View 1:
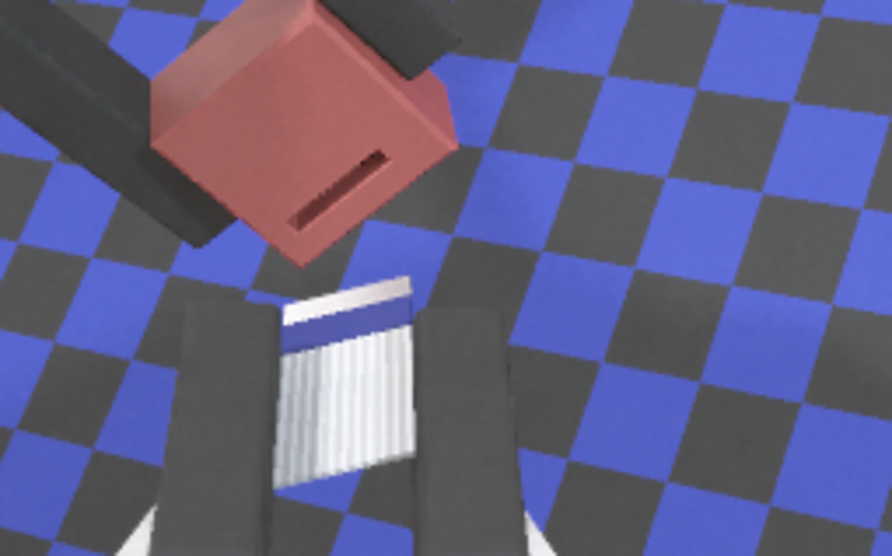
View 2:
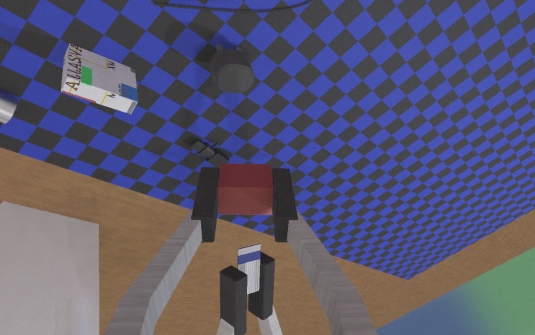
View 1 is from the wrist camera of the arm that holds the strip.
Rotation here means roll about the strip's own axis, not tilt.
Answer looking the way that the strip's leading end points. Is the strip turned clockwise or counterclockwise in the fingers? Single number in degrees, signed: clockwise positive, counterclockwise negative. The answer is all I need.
-18
